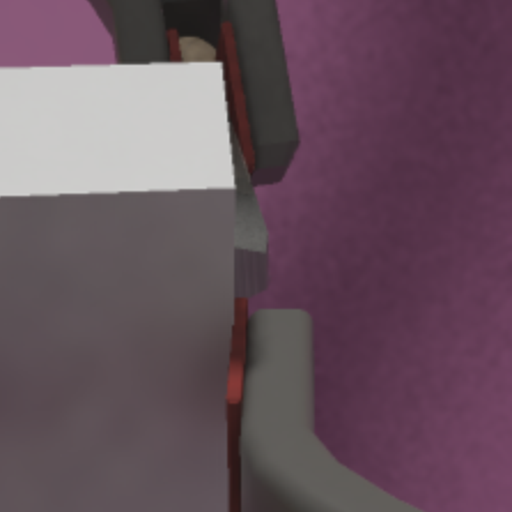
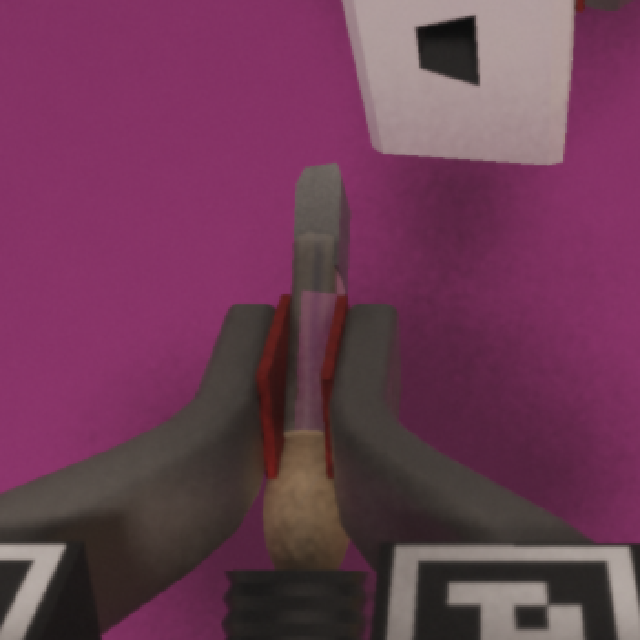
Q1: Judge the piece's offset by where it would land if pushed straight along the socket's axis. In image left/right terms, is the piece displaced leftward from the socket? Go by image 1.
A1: No
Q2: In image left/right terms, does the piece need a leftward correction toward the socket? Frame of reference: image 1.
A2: Yes
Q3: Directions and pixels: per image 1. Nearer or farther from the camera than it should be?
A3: farther
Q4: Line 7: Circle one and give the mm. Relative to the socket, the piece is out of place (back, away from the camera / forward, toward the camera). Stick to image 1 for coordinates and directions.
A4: Back, away from the camera, 13.5 mm
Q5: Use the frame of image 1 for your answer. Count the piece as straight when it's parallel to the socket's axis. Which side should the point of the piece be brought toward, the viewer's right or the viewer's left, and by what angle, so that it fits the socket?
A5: The viewer's left, 6°
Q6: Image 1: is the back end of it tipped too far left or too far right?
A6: left
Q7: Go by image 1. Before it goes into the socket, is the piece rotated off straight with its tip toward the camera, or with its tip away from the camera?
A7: It's rotated with its tip toward the camera.
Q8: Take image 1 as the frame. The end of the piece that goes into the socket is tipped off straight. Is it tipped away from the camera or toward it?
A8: toward
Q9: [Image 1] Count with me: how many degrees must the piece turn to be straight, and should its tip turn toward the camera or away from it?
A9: 8 degrees, away from the camera.
